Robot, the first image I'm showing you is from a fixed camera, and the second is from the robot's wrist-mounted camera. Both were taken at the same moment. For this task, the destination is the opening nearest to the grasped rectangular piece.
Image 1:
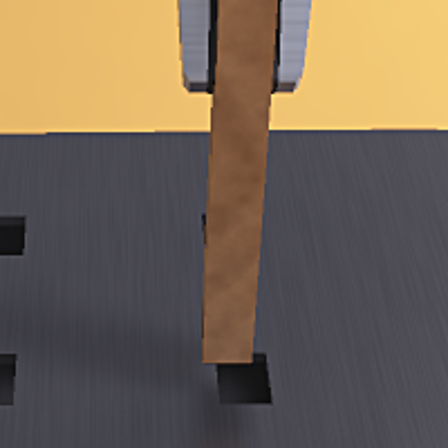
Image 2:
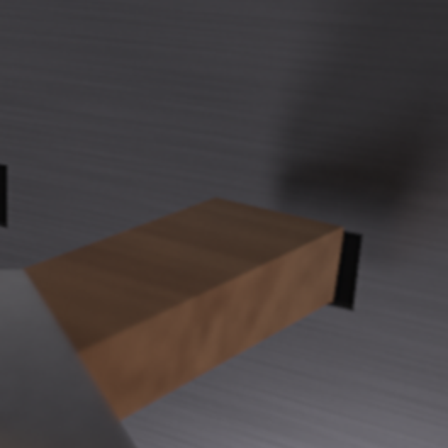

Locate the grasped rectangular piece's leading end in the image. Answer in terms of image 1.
(225, 341)

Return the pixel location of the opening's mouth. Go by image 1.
(243, 377)

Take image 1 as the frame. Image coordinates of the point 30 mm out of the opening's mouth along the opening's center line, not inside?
(254, 219)

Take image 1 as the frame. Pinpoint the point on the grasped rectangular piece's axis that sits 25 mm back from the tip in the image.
(233, 207)

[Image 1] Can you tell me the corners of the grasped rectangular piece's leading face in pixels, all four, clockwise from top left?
(205, 320), (244, 320), (247, 364), (206, 363)

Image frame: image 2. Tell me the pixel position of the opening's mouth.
(292, 259)

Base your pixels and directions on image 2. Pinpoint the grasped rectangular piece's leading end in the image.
(275, 246)

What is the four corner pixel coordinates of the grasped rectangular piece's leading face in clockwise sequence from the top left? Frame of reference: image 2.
(223, 203), (339, 230), (330, 291), (217, 261)

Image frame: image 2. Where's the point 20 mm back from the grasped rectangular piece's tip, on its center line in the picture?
(175, 292)

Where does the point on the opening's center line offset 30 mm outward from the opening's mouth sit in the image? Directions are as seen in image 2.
(143, 330)

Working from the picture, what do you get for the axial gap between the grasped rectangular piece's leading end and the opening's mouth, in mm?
6.5

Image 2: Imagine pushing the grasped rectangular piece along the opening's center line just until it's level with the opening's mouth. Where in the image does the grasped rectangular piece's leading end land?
(304, 233)

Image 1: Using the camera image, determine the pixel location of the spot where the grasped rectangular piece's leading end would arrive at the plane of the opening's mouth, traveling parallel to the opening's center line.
(223, 374)

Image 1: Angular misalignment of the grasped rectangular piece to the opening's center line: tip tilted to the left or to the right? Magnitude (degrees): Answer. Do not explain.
0 deg

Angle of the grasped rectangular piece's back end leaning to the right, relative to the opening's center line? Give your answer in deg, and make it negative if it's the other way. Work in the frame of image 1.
0

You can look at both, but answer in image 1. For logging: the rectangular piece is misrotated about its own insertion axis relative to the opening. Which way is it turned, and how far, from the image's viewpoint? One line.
clockwise 2 degrees

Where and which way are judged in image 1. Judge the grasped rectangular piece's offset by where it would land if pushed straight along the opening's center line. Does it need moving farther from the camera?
No.

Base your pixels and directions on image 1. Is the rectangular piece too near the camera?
No
